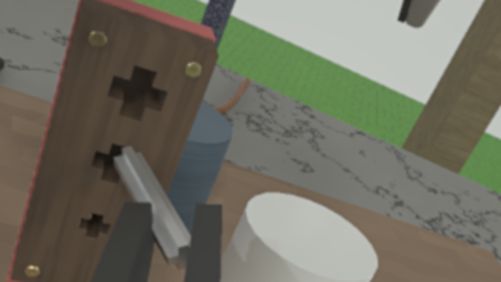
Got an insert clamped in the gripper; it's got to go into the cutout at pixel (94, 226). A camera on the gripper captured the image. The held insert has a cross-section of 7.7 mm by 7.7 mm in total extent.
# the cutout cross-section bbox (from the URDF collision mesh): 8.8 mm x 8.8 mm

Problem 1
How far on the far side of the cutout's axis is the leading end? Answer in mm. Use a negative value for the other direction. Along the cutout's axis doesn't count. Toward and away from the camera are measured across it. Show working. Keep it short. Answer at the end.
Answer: Leading end at [127, 158], cutout at [94, 226]
Gap along the axis ≈ 1.4 mm
Pushed straight in, it lands at [127, 156]
Its miss has a component of 70.8 px towards the camera
Scale that way ≈ 2.91 px/mm
Offset = 70.8 / 2.91 = 24.3 mm
So: -24.3
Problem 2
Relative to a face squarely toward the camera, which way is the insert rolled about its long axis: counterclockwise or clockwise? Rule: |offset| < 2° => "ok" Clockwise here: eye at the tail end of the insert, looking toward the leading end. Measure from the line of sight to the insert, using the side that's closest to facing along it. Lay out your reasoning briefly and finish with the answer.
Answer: Across its leading end, its midline runs from [114, 161] to [140, 155]
Square to the camera, that would run from [115, 164] to [139, 151]
So it's rolled about 21° clockwise
So: clockwise
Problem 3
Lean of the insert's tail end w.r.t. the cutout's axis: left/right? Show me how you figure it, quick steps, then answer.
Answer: Leading end at [127, 158]
30 mm back along its center line: [163, 222]
If it were straight, that would be at [129, 216]
The difference has a component of 34.6 px right
At about 4.07 px/mm, that's 34.6 / 4.07 = 8.5 mm
Its tail end leans asin(8.5 / 30) = 16° that way, so its leading end points left
So: right
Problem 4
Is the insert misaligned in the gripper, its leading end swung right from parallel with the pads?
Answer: no
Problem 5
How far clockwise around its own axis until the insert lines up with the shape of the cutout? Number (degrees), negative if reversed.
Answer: 21
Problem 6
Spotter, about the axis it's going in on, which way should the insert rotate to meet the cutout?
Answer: Clockwise
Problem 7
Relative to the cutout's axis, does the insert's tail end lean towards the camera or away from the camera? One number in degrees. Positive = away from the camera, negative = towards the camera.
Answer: 5
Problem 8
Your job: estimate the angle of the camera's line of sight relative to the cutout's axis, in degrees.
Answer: 34
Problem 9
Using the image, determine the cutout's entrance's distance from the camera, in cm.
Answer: 20.0 cm
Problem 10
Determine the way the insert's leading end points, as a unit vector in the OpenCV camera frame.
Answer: [-0.44, -0.60, 0.67]
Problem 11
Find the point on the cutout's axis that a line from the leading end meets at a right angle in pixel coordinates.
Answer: [94, 229]
